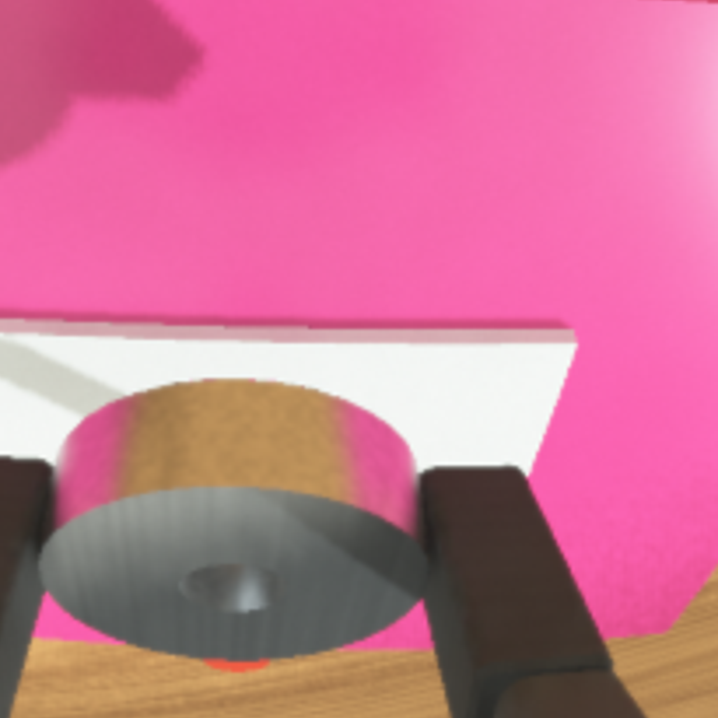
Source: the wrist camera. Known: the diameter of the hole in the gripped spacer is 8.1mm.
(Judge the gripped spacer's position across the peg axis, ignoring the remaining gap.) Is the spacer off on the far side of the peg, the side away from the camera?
No
